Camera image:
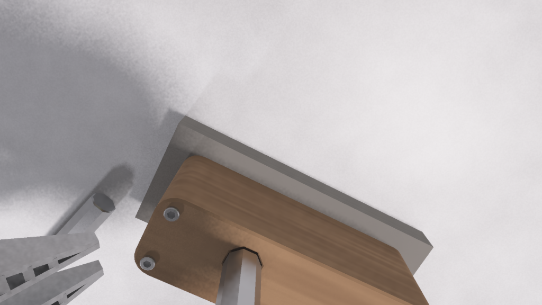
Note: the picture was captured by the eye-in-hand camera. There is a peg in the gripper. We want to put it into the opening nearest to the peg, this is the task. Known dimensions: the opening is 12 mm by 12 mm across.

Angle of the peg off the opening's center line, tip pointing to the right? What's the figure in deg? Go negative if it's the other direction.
0

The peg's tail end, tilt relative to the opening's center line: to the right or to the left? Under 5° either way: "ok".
ok

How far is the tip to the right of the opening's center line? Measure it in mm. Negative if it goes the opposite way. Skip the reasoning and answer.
-0.1

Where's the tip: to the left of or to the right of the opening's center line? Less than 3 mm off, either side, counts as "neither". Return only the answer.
neither

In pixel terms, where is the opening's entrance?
(242, 264)

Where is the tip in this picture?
(242, 264)

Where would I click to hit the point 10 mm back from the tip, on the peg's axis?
(240, 283)

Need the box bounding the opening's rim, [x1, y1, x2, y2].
[223, 247, 261, 280]

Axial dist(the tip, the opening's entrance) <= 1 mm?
Yes

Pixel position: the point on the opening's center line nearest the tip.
(242, 264)

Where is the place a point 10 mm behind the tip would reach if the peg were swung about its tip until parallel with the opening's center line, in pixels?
(240, 283)
